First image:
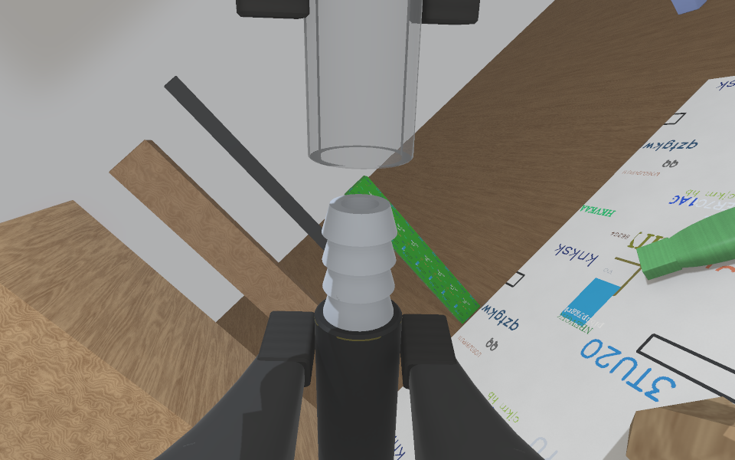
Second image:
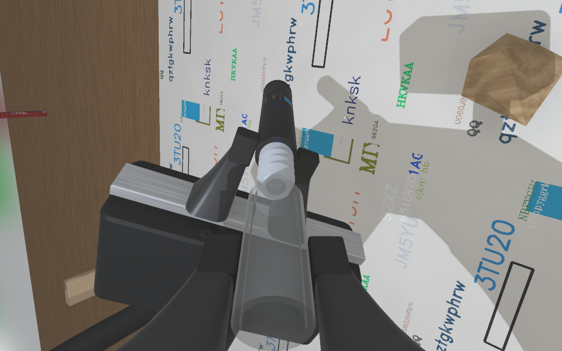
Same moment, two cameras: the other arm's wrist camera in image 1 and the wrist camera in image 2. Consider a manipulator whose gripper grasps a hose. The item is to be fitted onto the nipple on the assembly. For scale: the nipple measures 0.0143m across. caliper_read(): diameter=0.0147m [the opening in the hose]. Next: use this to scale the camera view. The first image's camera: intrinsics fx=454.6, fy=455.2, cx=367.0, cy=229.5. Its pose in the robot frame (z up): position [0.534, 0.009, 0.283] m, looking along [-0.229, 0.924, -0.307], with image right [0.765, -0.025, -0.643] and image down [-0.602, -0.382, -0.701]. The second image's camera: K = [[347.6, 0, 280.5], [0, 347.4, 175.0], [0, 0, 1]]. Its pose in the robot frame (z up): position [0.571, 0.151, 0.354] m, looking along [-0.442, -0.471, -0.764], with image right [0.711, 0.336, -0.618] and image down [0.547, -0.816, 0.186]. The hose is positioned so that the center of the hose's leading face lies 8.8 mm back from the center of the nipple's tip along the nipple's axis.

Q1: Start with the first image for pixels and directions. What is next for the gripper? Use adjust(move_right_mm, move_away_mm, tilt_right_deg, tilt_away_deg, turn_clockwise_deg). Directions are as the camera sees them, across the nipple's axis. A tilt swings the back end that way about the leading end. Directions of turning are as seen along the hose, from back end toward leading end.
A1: adjust(0.0, 0.0, 0, 0, 0)
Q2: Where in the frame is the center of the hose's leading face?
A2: (360, 156)
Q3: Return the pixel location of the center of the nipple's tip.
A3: (359, 203)
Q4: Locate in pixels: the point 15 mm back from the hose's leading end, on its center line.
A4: (362, 65)
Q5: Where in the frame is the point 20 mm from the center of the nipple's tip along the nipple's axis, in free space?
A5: (361, 89)
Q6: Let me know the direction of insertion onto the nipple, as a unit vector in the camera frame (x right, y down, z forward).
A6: [-0.02, 0.92, 0.38]
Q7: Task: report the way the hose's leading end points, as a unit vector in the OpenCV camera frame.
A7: [-0.02, 0.92, 0.38]
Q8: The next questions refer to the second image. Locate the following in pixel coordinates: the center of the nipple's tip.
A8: (275, 186)
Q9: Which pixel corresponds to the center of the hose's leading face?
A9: (275, 200)
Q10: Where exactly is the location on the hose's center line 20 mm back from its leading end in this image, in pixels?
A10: (274, 240)
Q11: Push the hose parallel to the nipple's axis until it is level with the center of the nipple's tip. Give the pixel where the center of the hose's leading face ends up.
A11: (275, 186)
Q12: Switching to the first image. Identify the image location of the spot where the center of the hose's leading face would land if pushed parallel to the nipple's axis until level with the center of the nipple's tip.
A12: (359, 203)
